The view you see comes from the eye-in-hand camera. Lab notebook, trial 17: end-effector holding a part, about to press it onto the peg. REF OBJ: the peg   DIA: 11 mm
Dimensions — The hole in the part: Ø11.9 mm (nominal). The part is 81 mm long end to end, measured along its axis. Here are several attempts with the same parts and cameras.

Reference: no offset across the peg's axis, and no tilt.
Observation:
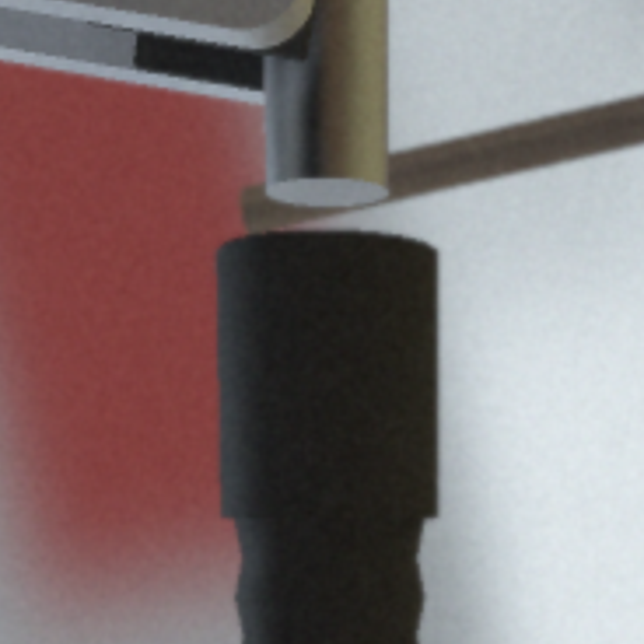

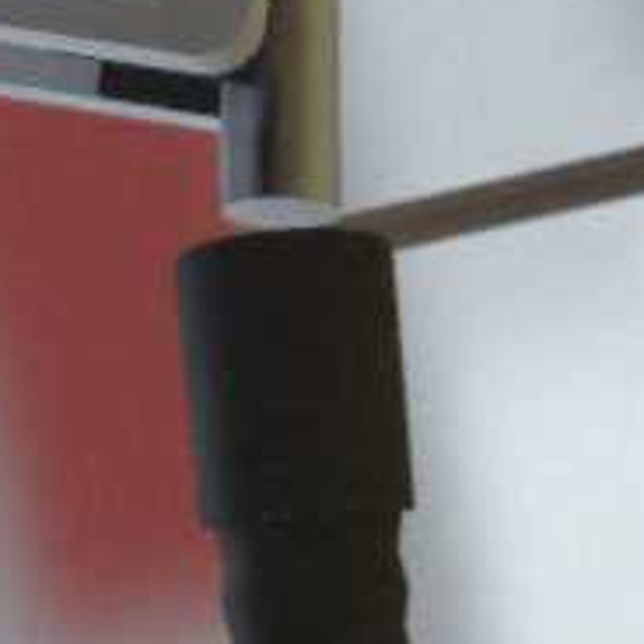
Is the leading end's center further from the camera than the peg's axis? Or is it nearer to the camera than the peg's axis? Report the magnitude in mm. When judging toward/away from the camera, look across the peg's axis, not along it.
nearer, 3 mm
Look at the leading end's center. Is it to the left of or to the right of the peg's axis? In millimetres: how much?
0 mm
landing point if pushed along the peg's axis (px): (282, 204)

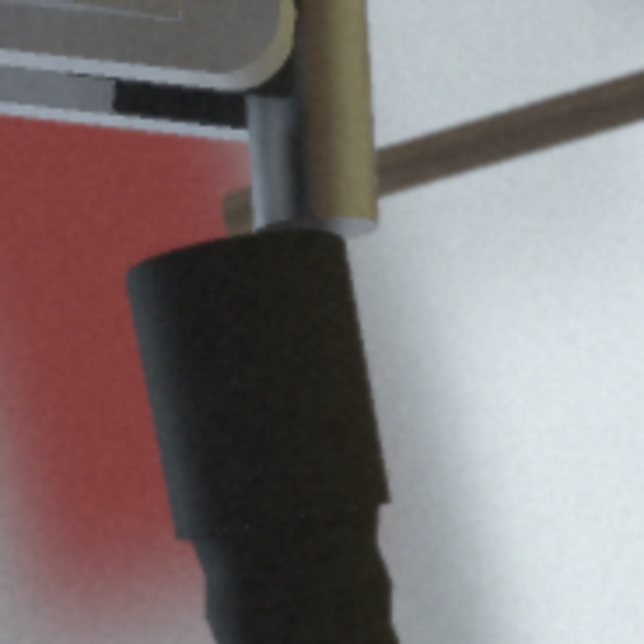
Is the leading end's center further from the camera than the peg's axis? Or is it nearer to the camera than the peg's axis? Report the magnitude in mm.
further, 3 mm
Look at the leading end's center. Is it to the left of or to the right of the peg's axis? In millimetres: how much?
left, 7 mm
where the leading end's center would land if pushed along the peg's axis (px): (233, 240)

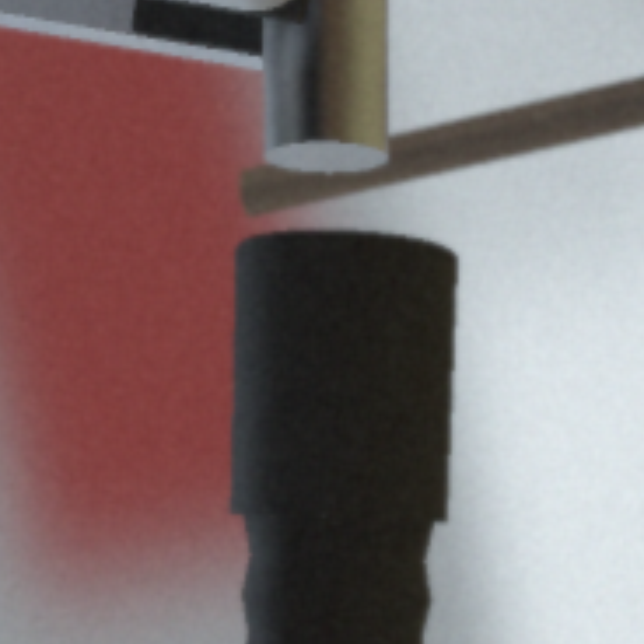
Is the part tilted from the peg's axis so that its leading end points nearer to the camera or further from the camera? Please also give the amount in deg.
further, 1 degree
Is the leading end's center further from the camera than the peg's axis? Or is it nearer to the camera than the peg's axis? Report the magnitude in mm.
0 mm
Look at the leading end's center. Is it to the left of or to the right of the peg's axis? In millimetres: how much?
right, 2 mm
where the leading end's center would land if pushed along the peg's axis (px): (346, 158)

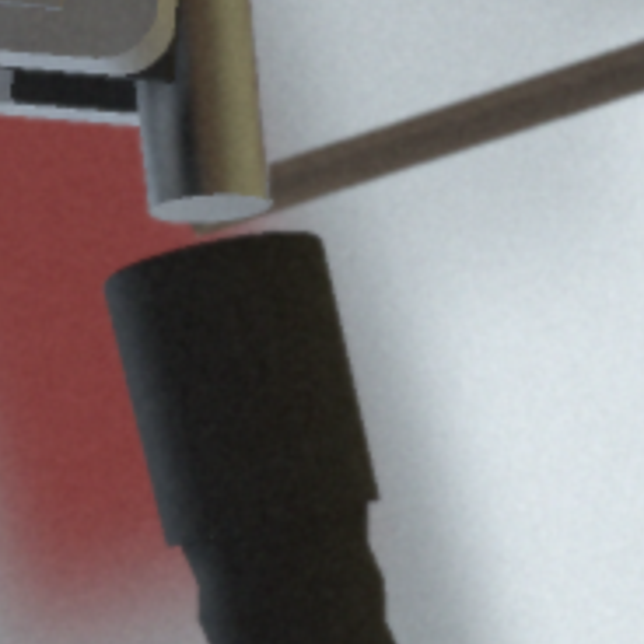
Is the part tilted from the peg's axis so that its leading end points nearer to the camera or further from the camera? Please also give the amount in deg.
0 degrees
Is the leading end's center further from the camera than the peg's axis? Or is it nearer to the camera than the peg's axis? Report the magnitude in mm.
nearer, 3 mm
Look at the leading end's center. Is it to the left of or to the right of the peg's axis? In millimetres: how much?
0 mm
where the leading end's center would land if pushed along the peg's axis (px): (206, 202)

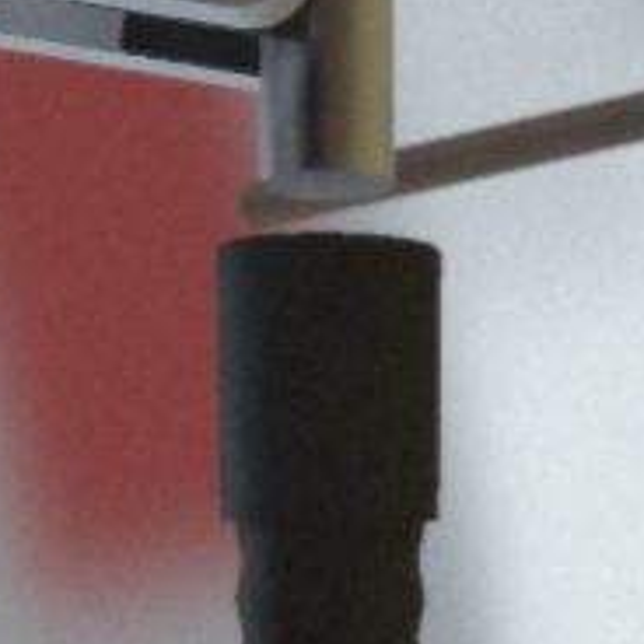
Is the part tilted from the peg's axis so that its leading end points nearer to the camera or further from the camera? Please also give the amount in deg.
nearer, 2 degrees
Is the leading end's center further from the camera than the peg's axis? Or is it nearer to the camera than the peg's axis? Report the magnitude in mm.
further, 8 mm
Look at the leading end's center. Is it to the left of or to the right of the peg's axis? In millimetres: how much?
0 mm
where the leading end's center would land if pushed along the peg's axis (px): (328, 206)

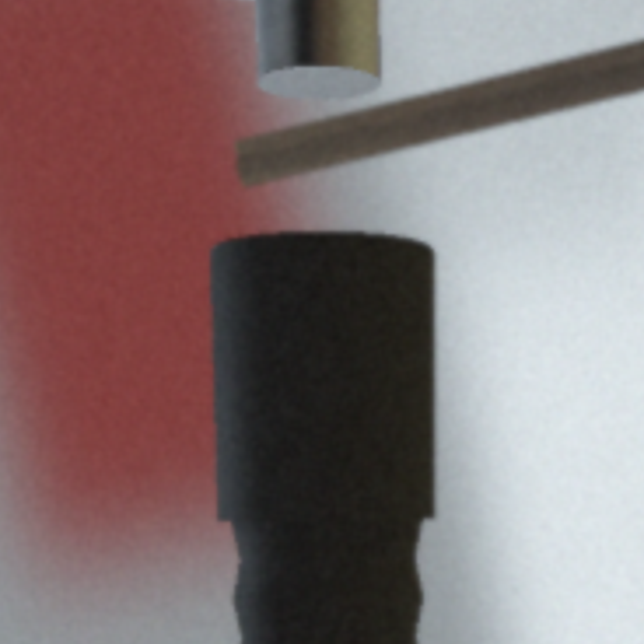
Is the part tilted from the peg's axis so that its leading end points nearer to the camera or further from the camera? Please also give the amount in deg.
0 degrees
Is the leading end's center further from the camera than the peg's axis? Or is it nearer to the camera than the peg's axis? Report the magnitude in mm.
nearer, 2 mm
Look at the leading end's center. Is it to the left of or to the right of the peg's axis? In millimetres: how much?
0 mm
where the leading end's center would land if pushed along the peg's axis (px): (319, 76)

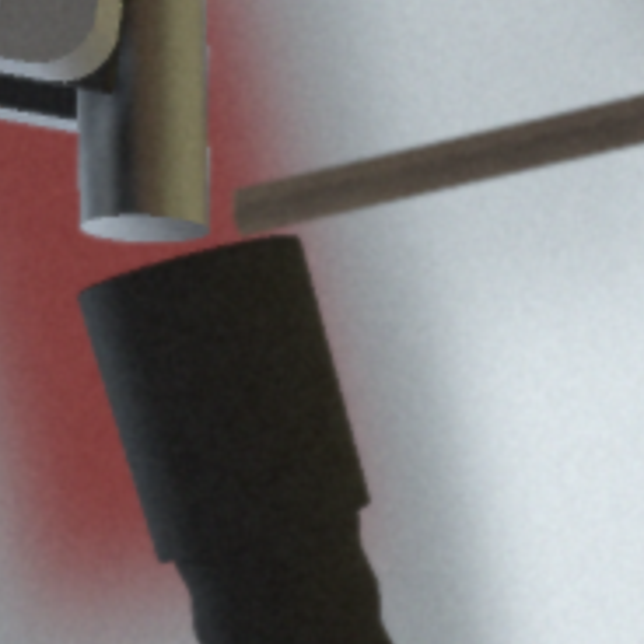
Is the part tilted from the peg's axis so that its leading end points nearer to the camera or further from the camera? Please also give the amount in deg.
nearer, 4 degrees
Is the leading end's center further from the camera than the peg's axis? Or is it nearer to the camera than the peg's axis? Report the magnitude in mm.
0 mm
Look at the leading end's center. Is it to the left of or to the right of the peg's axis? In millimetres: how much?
right, 4 mm
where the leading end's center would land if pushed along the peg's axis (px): (187, 231)
